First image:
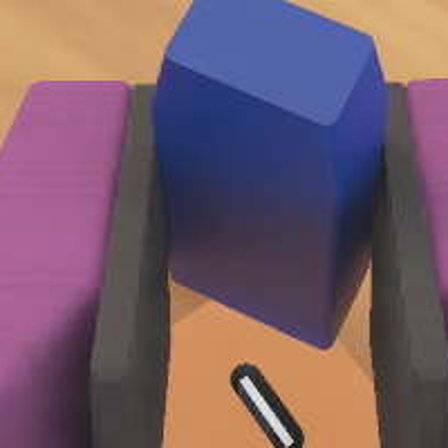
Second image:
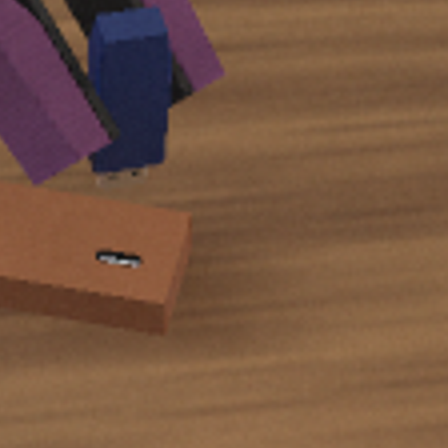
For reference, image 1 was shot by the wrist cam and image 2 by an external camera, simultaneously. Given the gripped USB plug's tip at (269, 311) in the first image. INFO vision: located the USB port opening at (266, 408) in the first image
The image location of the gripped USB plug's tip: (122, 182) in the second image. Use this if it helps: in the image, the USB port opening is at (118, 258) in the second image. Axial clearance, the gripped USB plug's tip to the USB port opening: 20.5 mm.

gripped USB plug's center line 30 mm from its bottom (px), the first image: (269, 115)
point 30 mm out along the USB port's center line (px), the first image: (286, 281)
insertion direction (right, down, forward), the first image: [-0.03, 0.56, 0.83]
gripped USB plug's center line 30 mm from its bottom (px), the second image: (130, 59)
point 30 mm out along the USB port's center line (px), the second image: (113, 142)
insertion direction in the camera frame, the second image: [-0.03, 0.67, 0.74]
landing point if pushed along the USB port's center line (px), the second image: (126, 259)
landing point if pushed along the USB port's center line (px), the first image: (258, 393)

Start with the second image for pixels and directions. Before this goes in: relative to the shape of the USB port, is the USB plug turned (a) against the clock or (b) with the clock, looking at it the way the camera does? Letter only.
a

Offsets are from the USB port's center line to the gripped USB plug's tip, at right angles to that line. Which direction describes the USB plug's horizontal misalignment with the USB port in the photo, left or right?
Right

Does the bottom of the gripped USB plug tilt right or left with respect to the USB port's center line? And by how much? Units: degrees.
left, 3.9°

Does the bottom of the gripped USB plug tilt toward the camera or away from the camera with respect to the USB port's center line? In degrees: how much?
away, 0.7°

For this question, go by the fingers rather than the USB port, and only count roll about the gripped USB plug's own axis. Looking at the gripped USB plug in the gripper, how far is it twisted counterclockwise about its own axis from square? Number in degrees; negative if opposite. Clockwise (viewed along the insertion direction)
-25.8

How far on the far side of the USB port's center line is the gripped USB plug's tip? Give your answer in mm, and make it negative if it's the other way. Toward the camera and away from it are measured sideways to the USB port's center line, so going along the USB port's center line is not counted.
-0.5
